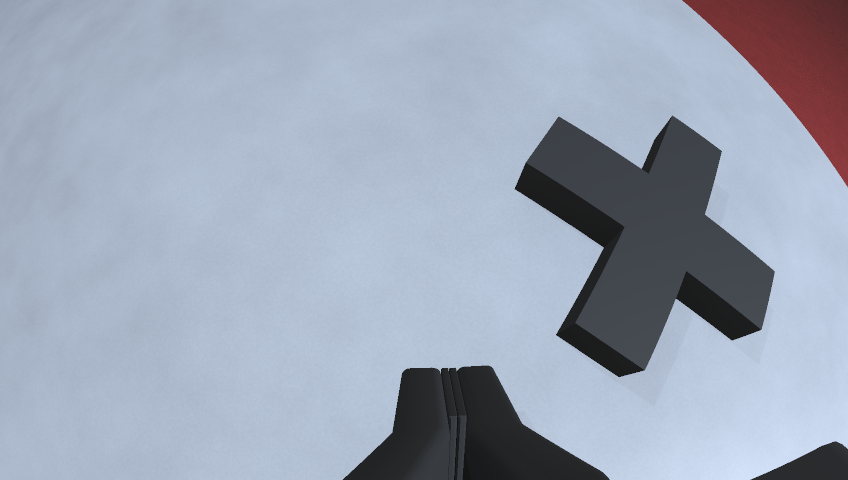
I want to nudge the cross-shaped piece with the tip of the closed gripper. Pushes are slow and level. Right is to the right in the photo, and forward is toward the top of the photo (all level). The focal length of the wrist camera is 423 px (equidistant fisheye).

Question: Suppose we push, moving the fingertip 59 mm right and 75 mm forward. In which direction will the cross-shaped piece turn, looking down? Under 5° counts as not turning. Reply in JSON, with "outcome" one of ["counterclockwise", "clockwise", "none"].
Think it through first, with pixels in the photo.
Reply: The push goes from [447, 403] to [611, 168].
In the photo, it goes mostly up.
The center of mass is at [655, 230]. Projected to the push's height, it's at [660, 227].
The push's line passes left of the center of mass.
Pushing up, left of the center of mass, turns it clockwise.
Answer: {"outcome": "clockwise"}

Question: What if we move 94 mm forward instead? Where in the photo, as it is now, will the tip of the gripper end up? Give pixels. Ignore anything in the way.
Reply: [441, 114]

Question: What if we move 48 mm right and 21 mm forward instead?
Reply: [609, 321]
